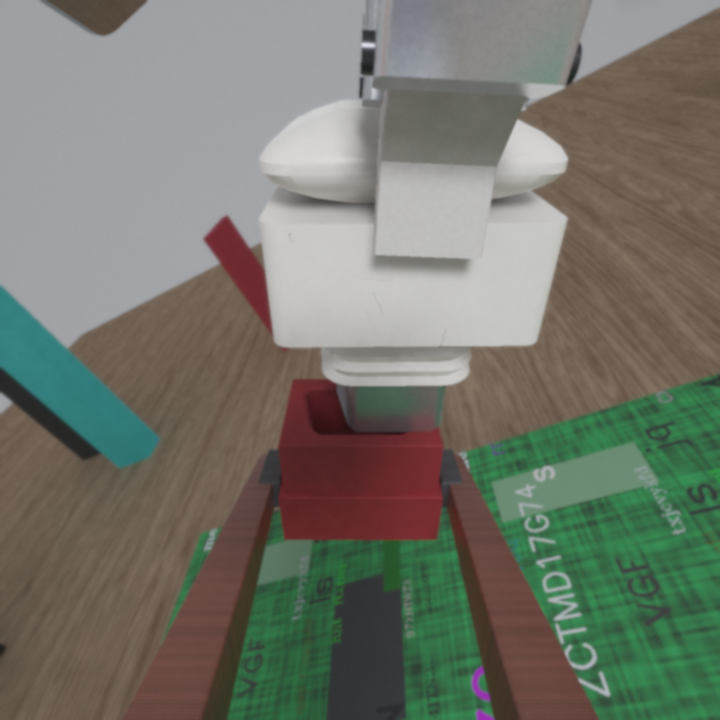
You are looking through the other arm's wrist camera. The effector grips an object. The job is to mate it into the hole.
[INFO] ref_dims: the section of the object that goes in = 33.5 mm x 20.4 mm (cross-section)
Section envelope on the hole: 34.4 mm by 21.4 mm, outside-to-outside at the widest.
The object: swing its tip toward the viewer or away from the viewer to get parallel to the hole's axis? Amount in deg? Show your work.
Tip at (392, 409)
30 mm back along its center line: (396, 321)
If it were straight, that would be at (396, 320)
The difference has a component of 1.0 px toward the viewer
At about 1.79 px/mm, that's 1.0 / 1.79 = 0.6 mm
Its rear end leans asin(0.6 / 30) = 1° that way, so its tip points away from the viewer
Answer: Toward, 1°

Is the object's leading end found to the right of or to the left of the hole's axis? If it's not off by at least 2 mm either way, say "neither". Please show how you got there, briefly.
Tip at (392, 409), hole at (360, 408)
Gap along the axis ≈ 0.4 mm
Pushed straight in, it lands at (392, 410)
Its miss has a component of 31.5 px to the right
Scale that way ≈ 3.34 px/mm
Offset = 31.5 / 3.34 = 9.4 mm
Answer: Right
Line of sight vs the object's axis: 50°
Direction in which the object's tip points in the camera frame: [0.00, 0.84, 0.55]
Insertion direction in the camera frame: [0.00, 0.85, 0.53]
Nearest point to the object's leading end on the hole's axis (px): (360, 407)
